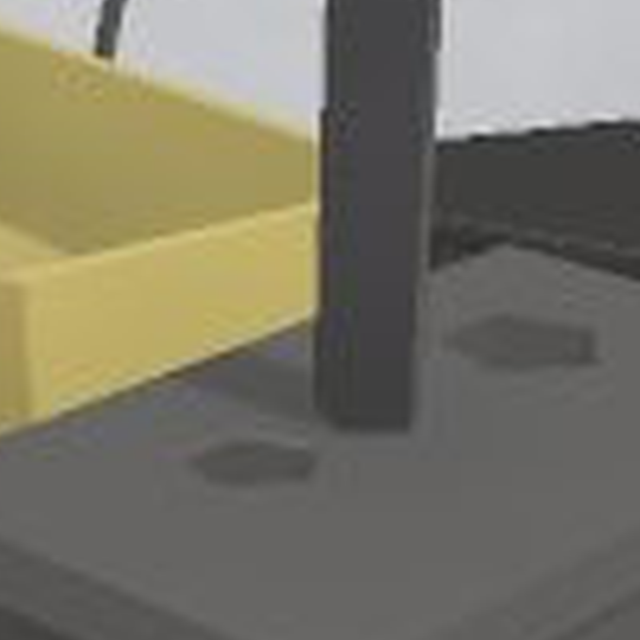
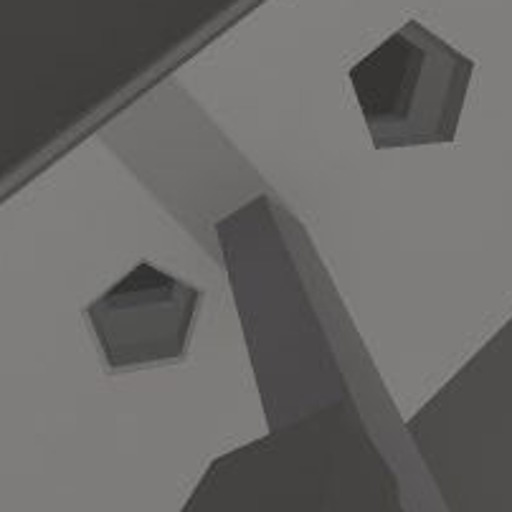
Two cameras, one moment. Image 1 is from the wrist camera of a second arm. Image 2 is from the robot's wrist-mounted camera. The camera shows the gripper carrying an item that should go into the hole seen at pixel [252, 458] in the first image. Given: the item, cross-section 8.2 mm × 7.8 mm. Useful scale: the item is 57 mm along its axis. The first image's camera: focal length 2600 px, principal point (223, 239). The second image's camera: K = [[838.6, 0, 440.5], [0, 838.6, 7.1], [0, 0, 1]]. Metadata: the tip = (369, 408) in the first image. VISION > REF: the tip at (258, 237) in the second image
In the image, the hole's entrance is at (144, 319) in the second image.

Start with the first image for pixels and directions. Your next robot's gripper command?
Tilt the item's rear end 8° away from the camera, pivoting on its tip. Turn it 7° counterclockwise, as seen from its rear end. Shift the item 8.5 mm left and 8.4 mm towards the camera. Then slide it straight in.
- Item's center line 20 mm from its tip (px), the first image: (379, 163)
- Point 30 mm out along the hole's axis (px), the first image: (256, 50)
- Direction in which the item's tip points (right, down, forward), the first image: [-0.01, 0.90, 0.44]
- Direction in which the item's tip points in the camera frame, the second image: [-0.35, -0.16, 0.92]
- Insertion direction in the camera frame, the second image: [-0.37, -0.03, 0.93]
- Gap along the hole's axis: 0.6 mm
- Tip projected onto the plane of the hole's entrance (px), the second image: (257, 235)
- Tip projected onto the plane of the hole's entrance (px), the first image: (369, 416)
